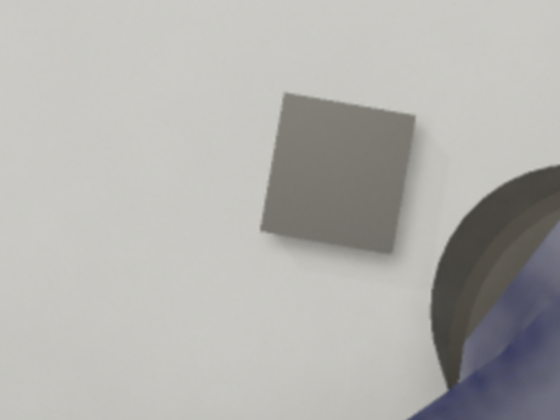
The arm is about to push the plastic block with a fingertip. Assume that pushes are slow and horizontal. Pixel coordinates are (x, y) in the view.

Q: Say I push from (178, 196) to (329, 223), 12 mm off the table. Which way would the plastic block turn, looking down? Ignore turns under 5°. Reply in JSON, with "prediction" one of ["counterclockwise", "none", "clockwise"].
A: {"prediction": "counterclockwise"}
